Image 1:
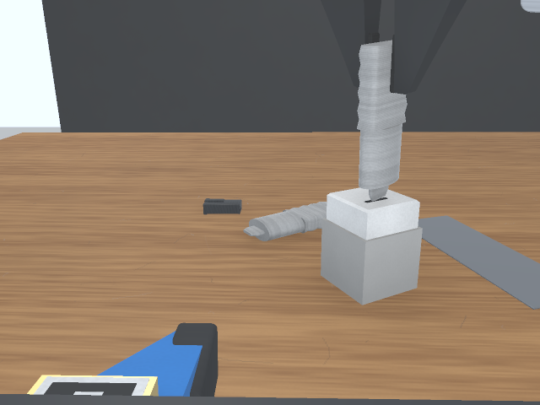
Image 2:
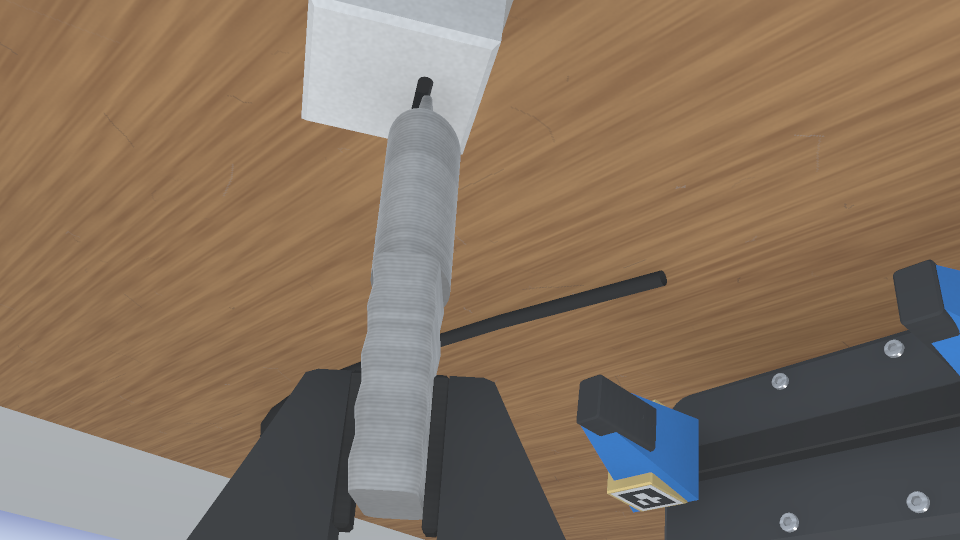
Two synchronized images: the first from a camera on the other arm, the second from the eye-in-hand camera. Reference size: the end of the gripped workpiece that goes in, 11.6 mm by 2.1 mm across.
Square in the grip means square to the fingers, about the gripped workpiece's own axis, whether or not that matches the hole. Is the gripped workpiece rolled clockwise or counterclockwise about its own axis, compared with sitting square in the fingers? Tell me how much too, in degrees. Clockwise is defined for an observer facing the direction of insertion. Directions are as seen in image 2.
0 deg

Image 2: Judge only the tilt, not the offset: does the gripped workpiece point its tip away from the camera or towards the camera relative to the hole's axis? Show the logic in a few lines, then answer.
If it were straight, the gripped workpiece would be seen about 49° from end-on
It's seen about 54° from end-on
Its tail end leans 54 - 49 = 5° away from the camera, so its tip points towards the camera
Answer: Towards

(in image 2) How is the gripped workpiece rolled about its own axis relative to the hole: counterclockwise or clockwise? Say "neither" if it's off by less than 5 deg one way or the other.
Counterclockwise

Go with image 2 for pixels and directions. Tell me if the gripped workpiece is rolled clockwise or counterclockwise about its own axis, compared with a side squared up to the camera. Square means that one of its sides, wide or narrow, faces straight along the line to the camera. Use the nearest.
Counterclockwise

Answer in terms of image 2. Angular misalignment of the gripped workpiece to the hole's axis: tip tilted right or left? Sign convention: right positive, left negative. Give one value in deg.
-4
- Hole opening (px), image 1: (376, 200)
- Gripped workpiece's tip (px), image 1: (378, 197)
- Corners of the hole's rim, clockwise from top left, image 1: (363, 201), (385, 197), (388, 198), (366, 203)
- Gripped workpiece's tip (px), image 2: (428, 112)
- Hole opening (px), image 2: (420, 102)
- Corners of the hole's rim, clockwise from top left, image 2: (419, 75), (434, 79), (421, 127), (407, 123)
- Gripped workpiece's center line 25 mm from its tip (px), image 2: (414, 251)
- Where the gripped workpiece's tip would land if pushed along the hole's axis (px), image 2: (429, 105)
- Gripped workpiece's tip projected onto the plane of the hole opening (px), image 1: (378, 201)

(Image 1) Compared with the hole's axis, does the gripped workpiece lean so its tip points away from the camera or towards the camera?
Away

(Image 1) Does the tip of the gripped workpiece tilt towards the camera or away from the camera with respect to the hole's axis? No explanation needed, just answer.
Away
